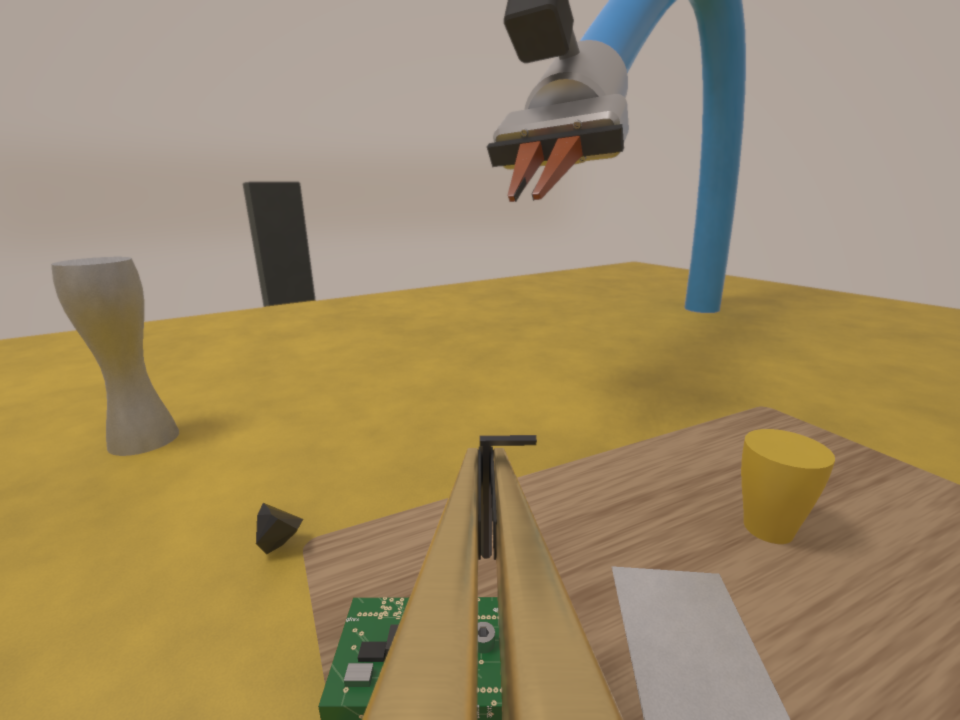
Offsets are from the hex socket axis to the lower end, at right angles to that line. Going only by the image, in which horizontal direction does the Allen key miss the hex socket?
Rightward

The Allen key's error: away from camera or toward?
Away from the camera.

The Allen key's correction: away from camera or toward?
Toward the camera.

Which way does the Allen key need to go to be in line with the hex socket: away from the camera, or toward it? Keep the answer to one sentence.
It needs to go toward the camera.
